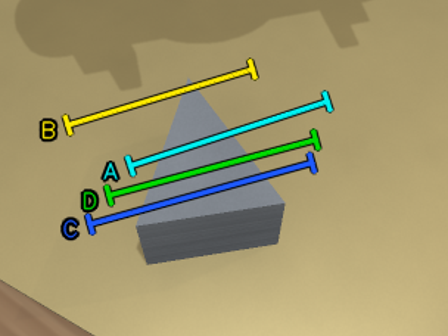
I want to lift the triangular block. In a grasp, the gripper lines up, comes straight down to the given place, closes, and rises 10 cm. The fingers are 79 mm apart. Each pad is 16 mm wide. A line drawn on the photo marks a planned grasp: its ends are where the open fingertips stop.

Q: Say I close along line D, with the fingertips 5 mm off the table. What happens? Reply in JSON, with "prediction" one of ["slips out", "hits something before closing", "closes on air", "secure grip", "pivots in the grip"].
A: {"prediction": "secure grip"}
